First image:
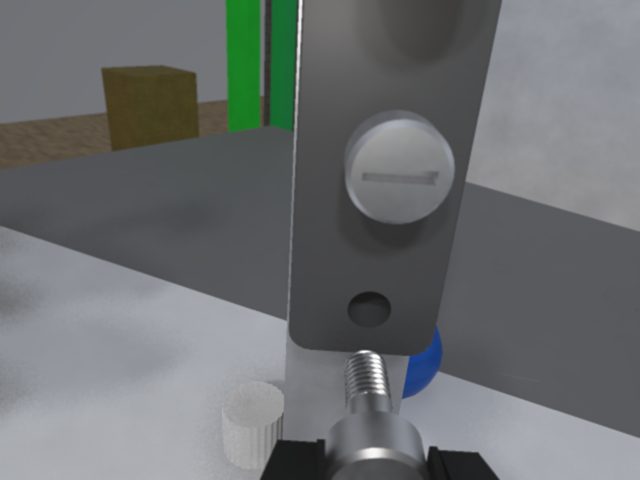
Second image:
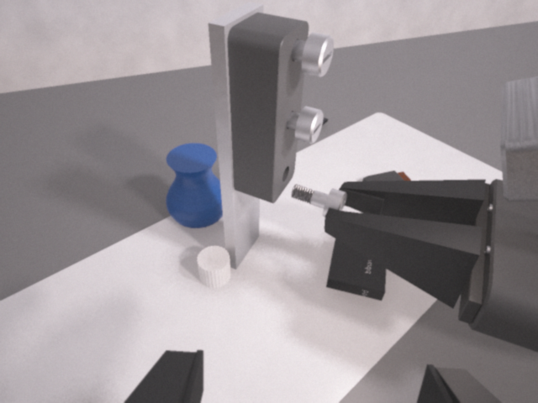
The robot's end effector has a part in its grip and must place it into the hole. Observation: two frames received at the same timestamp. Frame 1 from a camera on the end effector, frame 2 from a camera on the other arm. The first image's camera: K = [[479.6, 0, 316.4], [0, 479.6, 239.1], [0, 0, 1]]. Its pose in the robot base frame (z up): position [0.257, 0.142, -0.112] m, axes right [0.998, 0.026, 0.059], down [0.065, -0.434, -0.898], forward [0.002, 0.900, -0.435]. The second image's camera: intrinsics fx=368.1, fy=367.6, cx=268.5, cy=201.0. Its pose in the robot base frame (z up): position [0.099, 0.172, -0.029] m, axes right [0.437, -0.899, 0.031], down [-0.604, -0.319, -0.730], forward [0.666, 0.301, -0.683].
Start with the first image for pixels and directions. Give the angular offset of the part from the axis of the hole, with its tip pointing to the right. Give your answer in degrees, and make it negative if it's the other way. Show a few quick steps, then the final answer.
Tip at (365, 365)
30 mm back along its center line: (375, 476)
If it were straight, that would be at (375, 476)
The difference has a component of 0.4 px to the left
At about 5.54 px/mm, that's 0.4 / 5.54 = 0.1 mm
Its rear end leans asin(0.1 / 30) = 0° that way
Answer: 0
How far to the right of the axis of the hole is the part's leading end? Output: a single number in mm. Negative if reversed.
-2.4
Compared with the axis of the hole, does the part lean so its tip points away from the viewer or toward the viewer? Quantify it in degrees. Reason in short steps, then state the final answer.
If it were straight, the part would be seen about 41° from end-on
It's seen about 41° from end-on
Its rear end leans 41 - 41 = 0°
Answer: 0°
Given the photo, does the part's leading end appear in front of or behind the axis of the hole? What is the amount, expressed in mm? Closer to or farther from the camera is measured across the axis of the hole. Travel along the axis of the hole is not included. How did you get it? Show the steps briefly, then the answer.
The first image: tip at (365, 365), hole at (369, 309)
The second image: tip at (293, 190), hole at (285, 173)
Let g be the gap along the axis, d the offset away from the first image's camera, and s the offset to the right in the first image
s ≈ -2.4 mm
In the first image it looks 12.8 mm out along the axis: 0.56 g + 0.83 d + 0.02 s = 12.8
In the second image it looks 8.3 mm out along the axis: 0.96 g + 0.22 d + 0.17 s = 8.3
Solving: g = 6.5 mm, d = 11.1 mm
Answer: 11.1 mm behind
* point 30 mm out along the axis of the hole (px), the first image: (381, 402)
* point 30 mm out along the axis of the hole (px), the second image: (330, 188)
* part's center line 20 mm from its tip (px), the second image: (322, 200)
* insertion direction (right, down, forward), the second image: [-0.90, -0.32, 0.30]
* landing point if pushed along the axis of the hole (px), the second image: (284, 187)
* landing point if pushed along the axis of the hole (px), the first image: (363, 347)
